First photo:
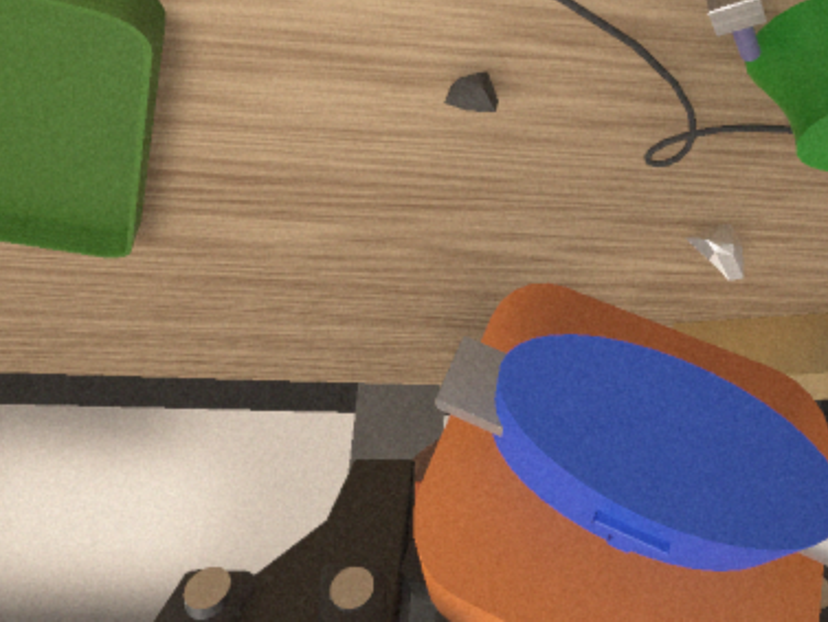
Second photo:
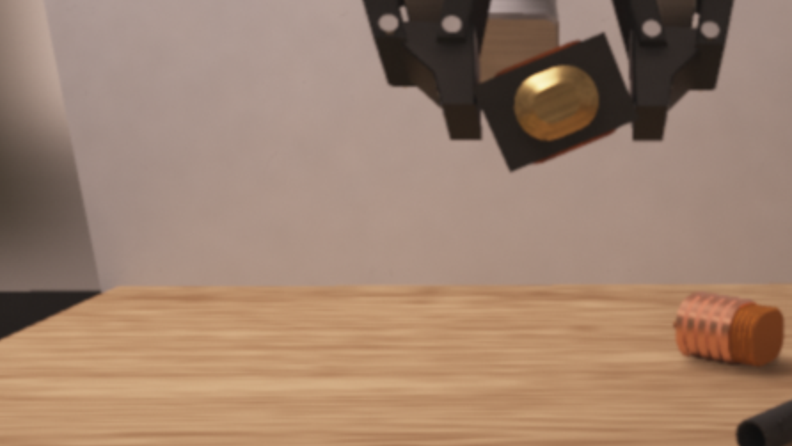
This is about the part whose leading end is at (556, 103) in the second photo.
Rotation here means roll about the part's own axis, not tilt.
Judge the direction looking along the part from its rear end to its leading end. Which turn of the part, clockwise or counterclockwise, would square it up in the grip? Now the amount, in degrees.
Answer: Counterclockwise, 22 deg
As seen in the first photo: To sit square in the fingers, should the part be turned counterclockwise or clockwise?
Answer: Counterclockwise
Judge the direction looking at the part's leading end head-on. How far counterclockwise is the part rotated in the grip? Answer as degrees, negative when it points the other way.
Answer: 22
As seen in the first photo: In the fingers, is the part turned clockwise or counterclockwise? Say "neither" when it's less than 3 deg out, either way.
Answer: Clockwise
